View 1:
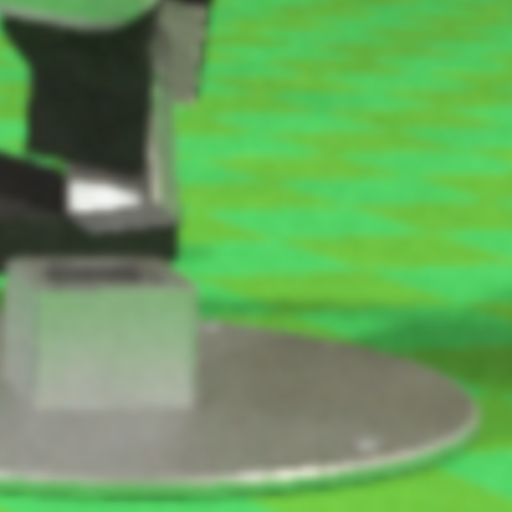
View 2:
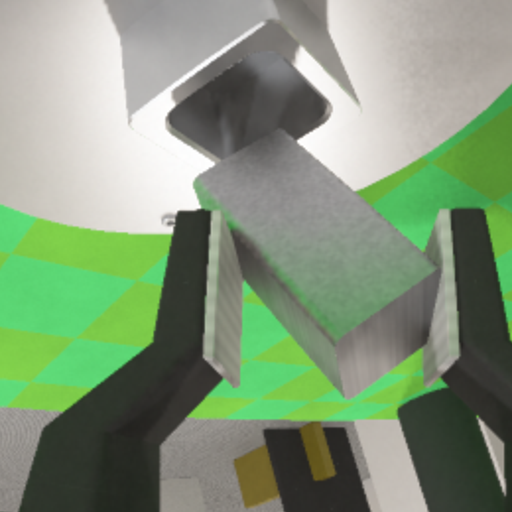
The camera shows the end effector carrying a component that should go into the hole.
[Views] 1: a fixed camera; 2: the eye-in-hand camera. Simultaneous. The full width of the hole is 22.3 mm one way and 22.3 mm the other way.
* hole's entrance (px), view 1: (101, 273)
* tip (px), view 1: (123, 217)
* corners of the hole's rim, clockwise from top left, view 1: (31, 263), (145, 262), (173, 283), (56, 284)
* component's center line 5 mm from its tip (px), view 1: (122, 191)
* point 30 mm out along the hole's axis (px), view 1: (107, 115)
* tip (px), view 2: (249, 190)
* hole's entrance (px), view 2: (250, 116)
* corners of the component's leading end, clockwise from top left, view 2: (189, 179), (284, 125), (299, 199), (217, 250)
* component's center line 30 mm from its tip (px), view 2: (360, 304)
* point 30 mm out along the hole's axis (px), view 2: (293, 265)
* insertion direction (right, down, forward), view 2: [-0.28, -0.85, 0.45]
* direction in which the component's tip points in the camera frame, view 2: [-0.60, -0.61, 0.53]
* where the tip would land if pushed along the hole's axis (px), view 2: (236, 139)
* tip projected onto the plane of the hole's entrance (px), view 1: (121, 278)

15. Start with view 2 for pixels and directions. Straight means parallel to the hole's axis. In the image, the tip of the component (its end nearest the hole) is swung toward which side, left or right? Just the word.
left

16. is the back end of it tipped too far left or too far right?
right

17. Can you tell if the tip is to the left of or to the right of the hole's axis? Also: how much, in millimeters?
left, 3.5 mm

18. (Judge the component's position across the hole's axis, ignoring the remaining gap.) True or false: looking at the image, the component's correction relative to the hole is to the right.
True

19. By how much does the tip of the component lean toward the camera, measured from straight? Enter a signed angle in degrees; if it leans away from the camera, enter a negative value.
-10.3°

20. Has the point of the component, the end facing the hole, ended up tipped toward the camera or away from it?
Away from it

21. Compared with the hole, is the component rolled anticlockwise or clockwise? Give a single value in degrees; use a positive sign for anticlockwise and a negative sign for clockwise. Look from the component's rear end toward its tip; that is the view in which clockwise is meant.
-28.6

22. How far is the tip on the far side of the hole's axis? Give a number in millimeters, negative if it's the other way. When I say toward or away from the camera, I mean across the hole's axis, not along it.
+4.7
